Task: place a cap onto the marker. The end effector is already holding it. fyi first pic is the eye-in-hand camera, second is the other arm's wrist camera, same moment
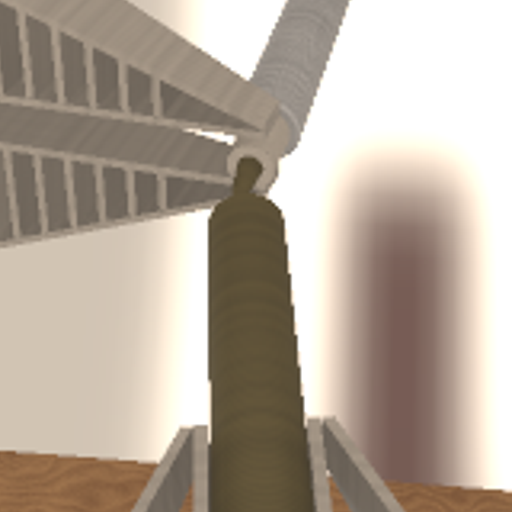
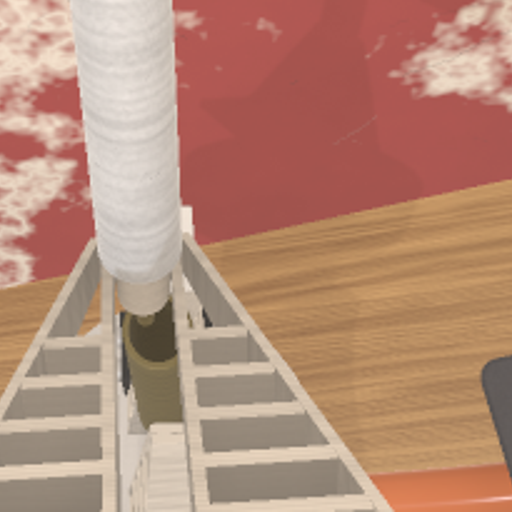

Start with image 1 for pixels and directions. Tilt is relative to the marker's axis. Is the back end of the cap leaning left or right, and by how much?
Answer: Right, 15.5°
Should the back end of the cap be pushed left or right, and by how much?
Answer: Left, 15.5°
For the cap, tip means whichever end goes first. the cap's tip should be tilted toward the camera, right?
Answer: yes
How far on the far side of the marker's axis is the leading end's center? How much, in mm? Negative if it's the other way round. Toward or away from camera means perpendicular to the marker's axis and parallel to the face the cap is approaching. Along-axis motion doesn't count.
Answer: -2.9
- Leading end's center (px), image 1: [246, 224]
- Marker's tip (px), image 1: [239, 193]
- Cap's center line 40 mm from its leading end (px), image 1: [258, 438]
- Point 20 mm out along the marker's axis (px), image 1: [204, 278]
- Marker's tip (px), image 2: [145, 317]
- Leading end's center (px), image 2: [157, 329]
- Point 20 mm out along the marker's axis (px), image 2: [150, 388]
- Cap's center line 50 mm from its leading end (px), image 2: [164, 398]
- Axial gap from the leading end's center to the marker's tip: 9.2 mm
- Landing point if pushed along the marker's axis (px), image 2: [155, 295]
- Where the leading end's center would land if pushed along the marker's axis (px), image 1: [260, 187]
